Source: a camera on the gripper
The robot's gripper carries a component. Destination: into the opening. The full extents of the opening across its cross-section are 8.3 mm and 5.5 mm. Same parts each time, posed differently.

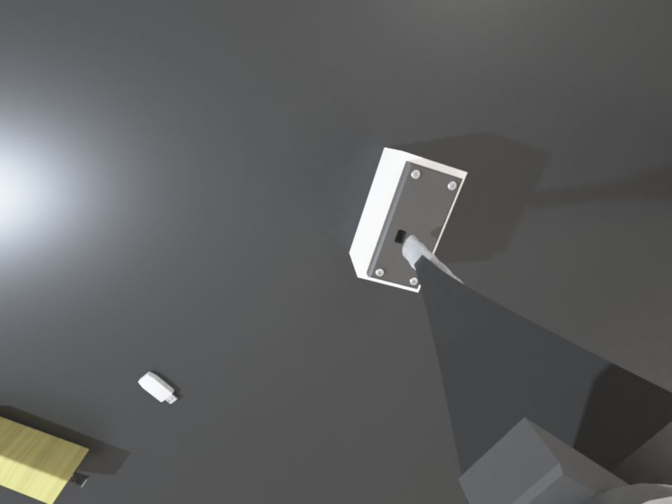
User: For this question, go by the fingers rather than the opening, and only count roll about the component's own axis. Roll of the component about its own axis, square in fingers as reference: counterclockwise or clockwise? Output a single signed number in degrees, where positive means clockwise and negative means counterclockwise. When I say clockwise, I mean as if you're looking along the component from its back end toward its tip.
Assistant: -20

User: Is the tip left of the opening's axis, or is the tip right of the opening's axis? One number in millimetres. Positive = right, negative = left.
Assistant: 0

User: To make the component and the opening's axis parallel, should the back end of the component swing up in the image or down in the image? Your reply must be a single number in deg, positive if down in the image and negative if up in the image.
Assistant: 0

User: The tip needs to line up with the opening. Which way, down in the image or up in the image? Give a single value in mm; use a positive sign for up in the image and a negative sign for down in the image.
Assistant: 0
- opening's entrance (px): (400, 236)
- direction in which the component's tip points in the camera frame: [-0.08, -0.32, 0.94]

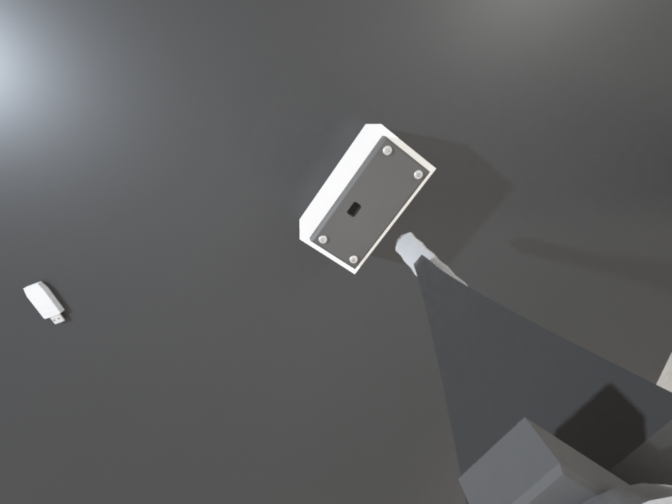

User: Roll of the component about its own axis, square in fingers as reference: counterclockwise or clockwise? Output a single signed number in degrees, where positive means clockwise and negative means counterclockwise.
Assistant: 0

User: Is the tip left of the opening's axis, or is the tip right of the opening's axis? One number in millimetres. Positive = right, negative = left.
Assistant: 24

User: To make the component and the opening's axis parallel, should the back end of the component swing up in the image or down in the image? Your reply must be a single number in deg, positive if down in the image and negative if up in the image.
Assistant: -1

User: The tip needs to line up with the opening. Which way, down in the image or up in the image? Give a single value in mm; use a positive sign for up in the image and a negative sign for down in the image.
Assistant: 14
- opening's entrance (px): (354, 209)
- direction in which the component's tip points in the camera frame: [-0.13, -0.36, 0.92]

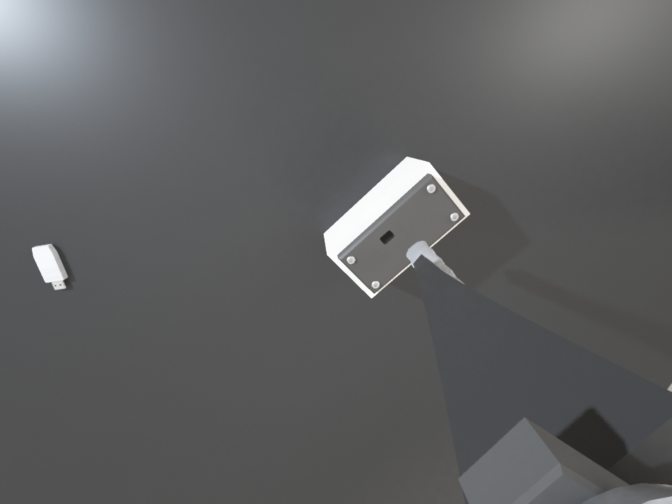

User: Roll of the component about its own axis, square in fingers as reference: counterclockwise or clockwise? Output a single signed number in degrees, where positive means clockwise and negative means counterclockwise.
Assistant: 11

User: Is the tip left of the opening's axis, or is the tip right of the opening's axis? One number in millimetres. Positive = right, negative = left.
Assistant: 13

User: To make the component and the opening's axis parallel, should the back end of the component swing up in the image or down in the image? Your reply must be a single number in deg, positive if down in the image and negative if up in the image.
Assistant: 2

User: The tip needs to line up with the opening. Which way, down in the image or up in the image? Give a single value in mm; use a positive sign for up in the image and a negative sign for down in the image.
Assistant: 2
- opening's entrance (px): (387, 237)
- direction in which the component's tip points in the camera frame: [0.01, -0.29, 0.96]

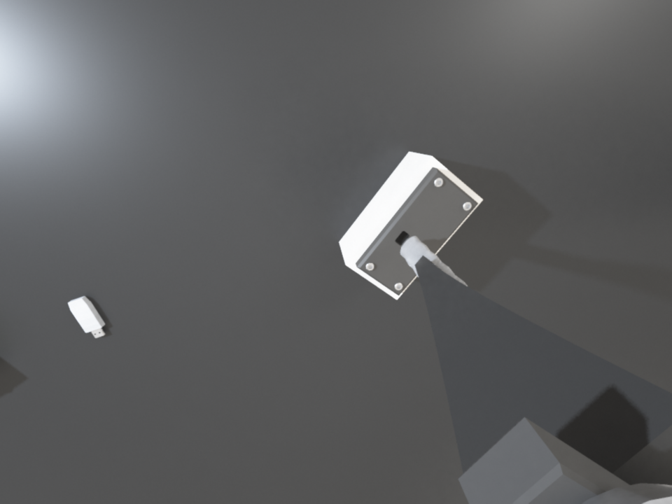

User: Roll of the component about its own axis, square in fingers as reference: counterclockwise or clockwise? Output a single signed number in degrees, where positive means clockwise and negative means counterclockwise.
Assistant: 0

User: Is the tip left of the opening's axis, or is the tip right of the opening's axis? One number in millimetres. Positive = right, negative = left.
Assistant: 0

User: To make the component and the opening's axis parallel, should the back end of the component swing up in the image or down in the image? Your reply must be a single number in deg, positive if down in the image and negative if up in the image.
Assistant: 0

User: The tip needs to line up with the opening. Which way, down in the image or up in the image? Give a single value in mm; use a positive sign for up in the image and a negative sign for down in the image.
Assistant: 0
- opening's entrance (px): (402, 238)
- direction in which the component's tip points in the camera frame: [-0.08, -0.33, 0.94]

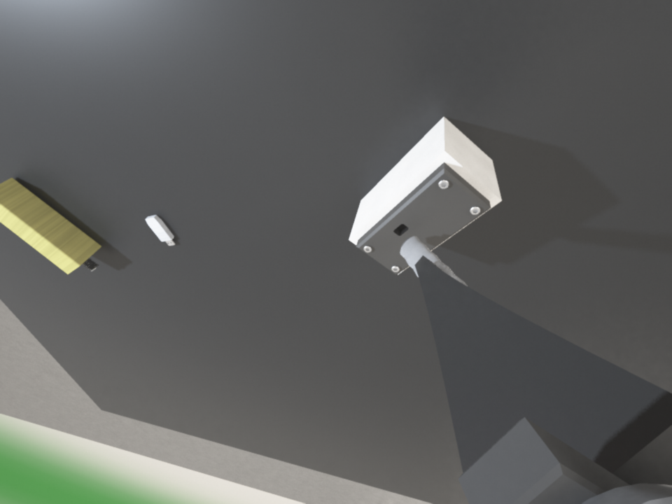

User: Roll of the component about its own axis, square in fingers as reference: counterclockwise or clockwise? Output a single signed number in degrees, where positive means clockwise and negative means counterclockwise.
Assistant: 1

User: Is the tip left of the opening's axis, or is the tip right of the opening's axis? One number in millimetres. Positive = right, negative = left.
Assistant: 4

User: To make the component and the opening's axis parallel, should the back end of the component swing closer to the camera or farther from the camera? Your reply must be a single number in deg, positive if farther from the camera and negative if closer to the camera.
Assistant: 23

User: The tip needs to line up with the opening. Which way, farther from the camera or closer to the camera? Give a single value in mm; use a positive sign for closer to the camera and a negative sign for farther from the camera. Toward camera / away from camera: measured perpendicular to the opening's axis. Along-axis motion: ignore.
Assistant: 3
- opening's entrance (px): (400, 229)
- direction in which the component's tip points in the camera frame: [-0.08, -0.33, 0.94]

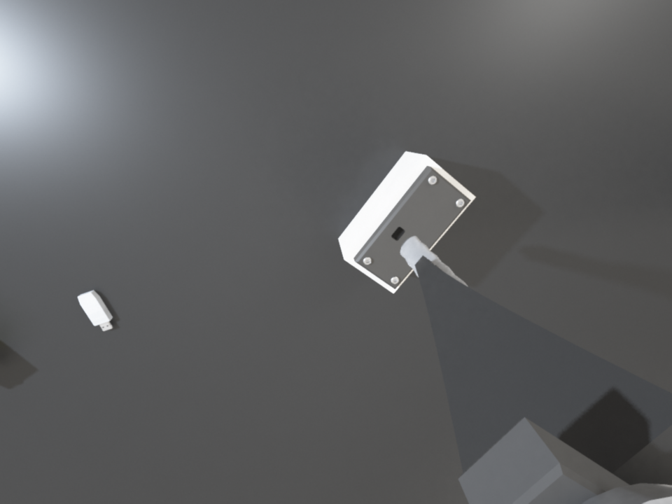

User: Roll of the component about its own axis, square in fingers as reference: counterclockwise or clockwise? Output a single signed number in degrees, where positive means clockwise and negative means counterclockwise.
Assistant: 0

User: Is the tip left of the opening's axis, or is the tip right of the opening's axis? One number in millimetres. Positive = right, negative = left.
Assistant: 0

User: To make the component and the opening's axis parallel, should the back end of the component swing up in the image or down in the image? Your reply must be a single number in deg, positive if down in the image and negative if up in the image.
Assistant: 0

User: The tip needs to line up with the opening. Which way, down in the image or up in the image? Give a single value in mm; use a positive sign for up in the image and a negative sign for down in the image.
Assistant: 0
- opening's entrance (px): (398, 233)
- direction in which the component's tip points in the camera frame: [-0.08, -0.33, 0.94]

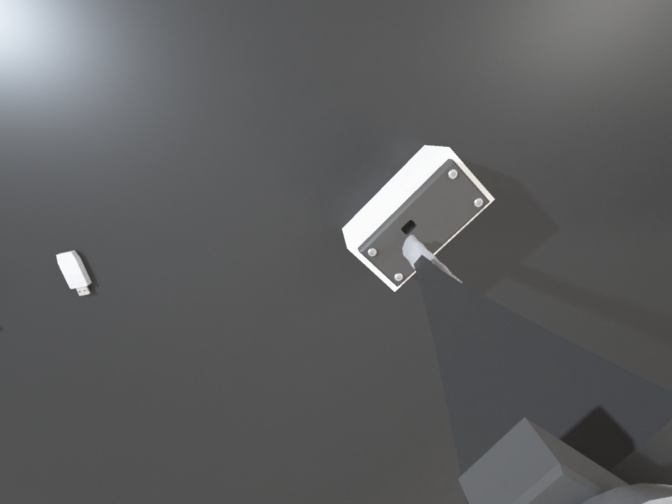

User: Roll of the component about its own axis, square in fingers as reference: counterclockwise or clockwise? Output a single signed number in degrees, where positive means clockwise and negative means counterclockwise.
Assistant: -23

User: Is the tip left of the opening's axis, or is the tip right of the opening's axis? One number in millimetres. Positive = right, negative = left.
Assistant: -2

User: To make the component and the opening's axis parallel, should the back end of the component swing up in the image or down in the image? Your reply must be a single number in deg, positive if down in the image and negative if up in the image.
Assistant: -1

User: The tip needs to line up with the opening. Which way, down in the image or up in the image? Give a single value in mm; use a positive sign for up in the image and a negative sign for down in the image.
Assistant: 7
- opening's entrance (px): (408, 227)
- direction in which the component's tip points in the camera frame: [-0.08, -0.33, 0.94]

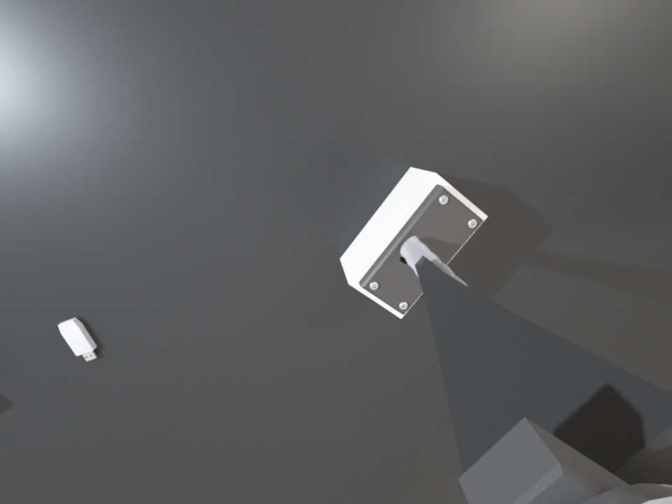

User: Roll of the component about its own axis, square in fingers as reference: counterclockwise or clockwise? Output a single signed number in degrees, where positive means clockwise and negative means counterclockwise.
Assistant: 0

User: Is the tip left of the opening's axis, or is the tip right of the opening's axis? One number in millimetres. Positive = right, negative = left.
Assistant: -1

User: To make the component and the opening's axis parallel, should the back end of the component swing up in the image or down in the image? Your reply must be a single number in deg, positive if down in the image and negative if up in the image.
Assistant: -1

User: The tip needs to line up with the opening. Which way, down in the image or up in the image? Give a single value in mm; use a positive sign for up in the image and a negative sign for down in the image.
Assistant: -8
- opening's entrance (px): (406, 256)
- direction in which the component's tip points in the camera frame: [-0.08, -0.33, 0.94]
